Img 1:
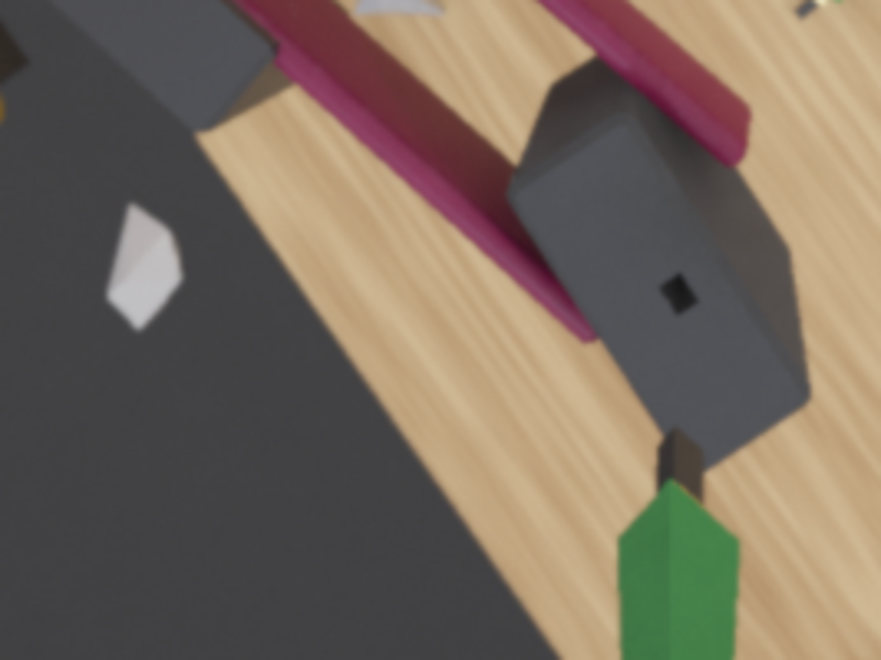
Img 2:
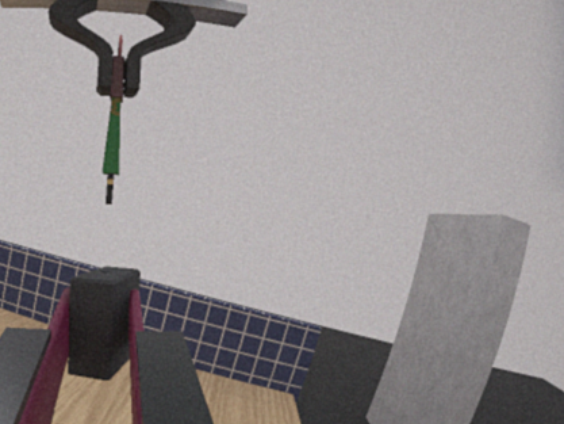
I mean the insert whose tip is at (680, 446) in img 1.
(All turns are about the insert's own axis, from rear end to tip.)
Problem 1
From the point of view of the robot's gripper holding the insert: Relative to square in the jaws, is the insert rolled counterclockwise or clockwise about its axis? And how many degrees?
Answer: Clockwise, 8°
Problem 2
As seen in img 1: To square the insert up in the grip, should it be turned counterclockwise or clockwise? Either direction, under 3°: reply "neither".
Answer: Counterclockwise
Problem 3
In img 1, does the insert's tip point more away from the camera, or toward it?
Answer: Away
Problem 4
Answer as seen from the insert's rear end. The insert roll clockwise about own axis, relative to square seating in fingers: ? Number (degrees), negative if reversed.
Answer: 8
